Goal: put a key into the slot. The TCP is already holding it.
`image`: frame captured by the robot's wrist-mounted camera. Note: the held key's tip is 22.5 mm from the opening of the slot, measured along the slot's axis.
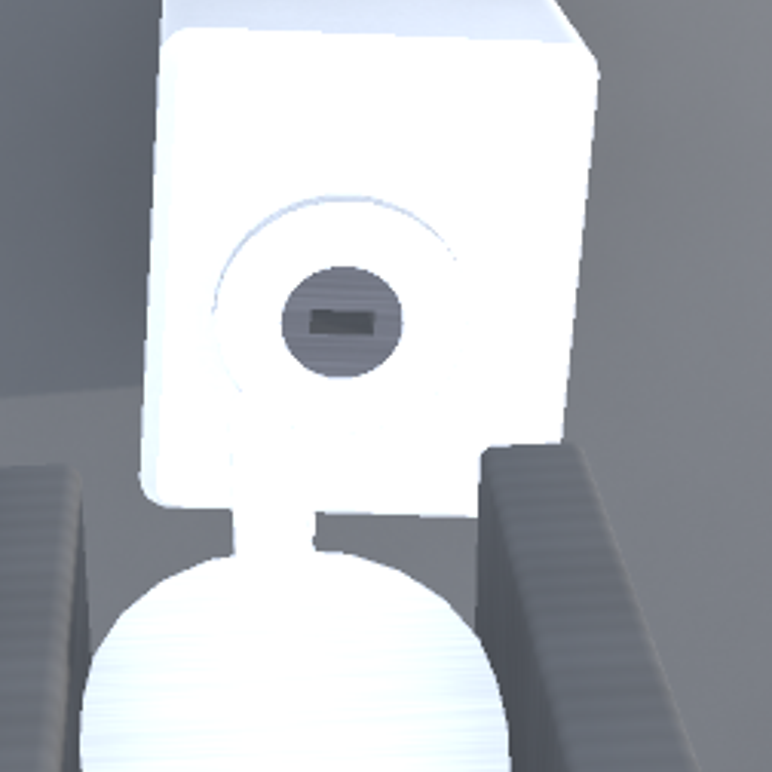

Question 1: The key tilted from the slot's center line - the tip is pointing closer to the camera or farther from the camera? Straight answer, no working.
Closer
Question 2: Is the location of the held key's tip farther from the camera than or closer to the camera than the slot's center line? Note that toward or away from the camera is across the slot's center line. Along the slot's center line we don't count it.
Closer
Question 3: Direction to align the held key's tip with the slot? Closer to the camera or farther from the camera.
Farther
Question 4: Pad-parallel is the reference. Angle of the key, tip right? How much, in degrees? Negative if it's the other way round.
0.0
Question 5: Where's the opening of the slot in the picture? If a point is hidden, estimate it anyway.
[342, 322]
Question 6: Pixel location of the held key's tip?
[263, 392]
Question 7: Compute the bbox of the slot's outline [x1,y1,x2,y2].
[309, 309, 375, 336]
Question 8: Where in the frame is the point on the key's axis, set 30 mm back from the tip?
[290, 706]
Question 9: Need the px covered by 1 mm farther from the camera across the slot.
9.3
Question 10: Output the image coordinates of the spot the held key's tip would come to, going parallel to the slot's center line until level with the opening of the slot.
[253, 255]
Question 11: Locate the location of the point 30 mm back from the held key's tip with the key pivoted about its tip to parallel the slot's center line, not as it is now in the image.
[285, 671]
